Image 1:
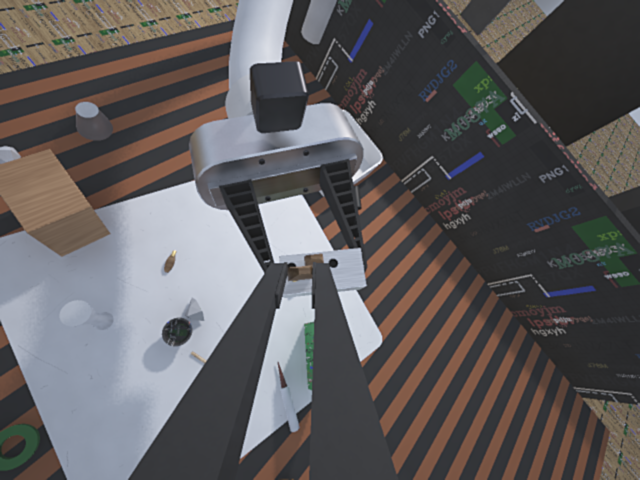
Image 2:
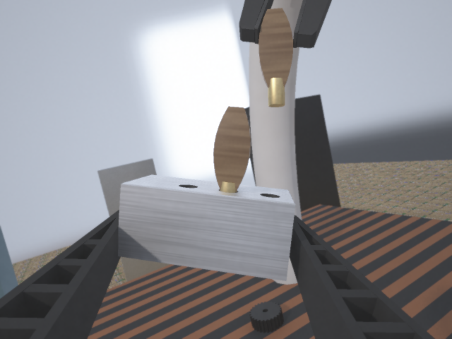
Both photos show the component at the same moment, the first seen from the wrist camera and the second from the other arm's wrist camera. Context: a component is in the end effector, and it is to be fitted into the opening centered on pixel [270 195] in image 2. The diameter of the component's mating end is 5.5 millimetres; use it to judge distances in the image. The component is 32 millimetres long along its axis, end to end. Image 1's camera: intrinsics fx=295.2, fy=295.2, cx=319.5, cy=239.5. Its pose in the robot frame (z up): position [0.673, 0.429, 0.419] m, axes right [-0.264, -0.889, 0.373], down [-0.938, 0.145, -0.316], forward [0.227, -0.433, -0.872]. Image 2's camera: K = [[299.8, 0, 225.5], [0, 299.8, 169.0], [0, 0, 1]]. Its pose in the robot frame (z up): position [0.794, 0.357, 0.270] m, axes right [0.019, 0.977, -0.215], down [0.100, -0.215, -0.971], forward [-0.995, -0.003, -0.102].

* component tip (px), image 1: [294, 276]
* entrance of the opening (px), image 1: [291, 267]
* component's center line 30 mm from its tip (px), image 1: [303, 271]
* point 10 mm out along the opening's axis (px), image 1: [291, 264]
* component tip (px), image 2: [276, 105]
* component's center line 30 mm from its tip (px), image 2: [274, 15]
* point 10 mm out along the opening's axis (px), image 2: [273, 163]
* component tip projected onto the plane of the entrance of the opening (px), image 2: [267, 190]
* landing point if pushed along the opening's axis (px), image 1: [294, 283]
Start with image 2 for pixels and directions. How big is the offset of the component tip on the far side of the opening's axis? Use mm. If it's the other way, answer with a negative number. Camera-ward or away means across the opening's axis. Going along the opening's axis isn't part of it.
9.8
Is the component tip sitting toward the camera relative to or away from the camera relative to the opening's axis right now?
away
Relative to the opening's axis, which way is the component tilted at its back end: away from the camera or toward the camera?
away
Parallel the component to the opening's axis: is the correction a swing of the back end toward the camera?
yes
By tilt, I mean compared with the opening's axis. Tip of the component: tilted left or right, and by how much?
Right by 7.4°
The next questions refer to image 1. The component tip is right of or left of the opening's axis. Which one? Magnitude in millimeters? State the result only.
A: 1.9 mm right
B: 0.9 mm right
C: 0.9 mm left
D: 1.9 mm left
A
